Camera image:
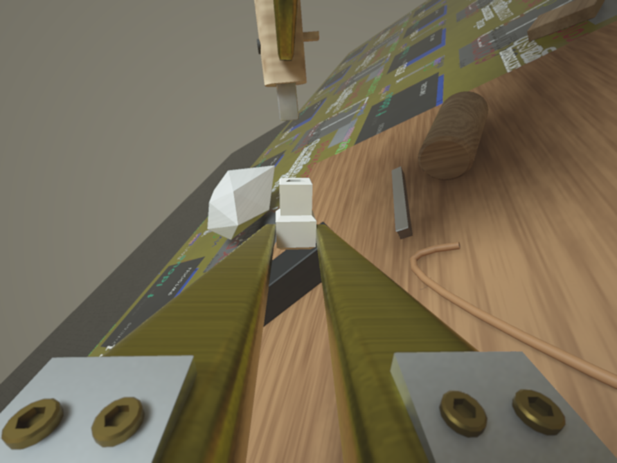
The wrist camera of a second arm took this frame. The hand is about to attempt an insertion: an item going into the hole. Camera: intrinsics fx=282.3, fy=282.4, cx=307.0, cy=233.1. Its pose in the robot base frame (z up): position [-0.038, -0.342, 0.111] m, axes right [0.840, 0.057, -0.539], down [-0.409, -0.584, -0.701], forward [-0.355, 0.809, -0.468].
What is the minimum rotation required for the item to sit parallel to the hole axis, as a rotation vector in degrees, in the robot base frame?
[2, 6, -3]

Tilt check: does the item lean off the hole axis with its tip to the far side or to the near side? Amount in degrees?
Near side, 4°

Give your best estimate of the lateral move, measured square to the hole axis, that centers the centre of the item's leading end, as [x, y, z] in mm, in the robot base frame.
[1.7, -0.6, -1.0]

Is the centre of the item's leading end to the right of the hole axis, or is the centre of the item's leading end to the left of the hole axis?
Left

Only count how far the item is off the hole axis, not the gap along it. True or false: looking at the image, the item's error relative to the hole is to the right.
False

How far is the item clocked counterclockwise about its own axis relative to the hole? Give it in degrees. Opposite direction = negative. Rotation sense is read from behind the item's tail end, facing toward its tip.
0

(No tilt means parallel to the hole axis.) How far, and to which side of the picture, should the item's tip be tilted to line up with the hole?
6° to the left

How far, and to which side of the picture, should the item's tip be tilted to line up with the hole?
6° to the left

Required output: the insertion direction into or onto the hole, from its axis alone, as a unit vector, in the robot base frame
[-0.53, -0.21, -0.82]

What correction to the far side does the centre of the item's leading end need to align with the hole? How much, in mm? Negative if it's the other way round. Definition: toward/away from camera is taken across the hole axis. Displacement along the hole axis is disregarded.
-0.8

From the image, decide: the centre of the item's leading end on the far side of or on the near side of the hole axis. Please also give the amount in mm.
Far side, 0.8 mm
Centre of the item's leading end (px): (289, 120)
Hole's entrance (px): (295, 180)
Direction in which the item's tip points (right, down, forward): [0.09, 0.94, 0.34]
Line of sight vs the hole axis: 77°
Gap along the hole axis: 18.8 mm
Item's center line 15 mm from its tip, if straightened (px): (289, 64)
